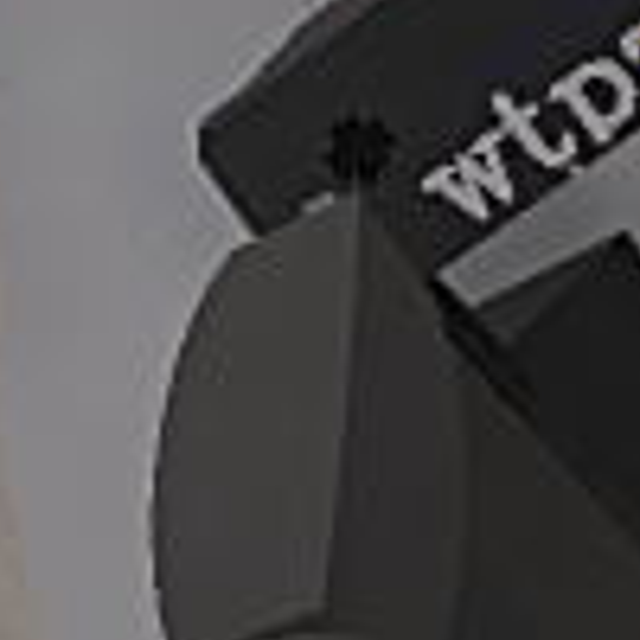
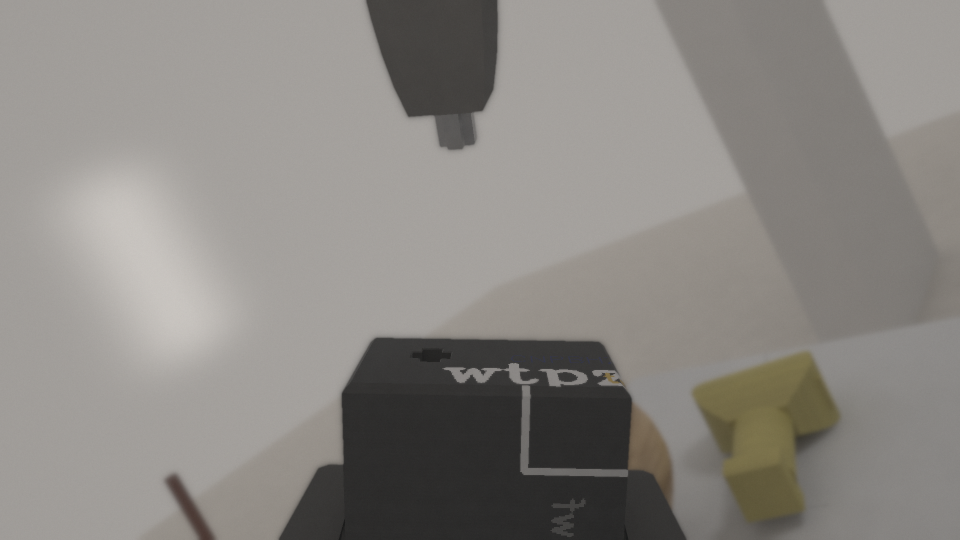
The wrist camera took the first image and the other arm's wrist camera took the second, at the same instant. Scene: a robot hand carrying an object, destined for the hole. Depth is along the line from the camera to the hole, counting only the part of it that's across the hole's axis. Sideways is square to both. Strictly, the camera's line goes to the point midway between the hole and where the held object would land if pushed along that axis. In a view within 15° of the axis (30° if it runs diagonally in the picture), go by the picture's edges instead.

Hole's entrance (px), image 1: [360, 150]
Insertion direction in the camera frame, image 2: [-0.01, 0.98, 0.21]
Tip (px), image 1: [337, 223]

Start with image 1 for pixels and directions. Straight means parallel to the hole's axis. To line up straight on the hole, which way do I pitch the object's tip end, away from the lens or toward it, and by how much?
Away from the lens, 15°

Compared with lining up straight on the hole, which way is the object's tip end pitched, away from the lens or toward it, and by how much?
Toward the lens, 15°
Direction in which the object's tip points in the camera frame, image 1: [-0.05, -0.68, 0.73]
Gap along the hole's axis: 25.5 mm
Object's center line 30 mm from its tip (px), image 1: [303, 586]
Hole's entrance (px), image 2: [431, 354]
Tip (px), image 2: [458, 143]

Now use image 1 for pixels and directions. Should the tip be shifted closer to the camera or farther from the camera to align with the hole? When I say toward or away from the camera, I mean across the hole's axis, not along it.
Farther

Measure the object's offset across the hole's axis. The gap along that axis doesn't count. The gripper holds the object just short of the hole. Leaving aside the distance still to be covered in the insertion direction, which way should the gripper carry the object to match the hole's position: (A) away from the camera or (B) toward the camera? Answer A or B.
A

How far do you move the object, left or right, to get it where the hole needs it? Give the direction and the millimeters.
1.0 mm left

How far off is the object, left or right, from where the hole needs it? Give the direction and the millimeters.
1.0 mm right
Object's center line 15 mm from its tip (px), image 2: [437, 6]
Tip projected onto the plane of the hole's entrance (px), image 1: [394, 121]
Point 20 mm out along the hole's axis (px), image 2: [430, 191]
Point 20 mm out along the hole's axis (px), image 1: [313, 231]
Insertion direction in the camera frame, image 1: [0.03, -0.40, 0.92]
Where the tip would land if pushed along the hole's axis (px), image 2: [457, 354]

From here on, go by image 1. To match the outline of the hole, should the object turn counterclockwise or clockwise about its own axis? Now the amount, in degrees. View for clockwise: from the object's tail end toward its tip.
Counterclockwise, 10°

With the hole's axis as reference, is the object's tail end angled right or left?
Right

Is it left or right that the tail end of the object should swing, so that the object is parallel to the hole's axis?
Left
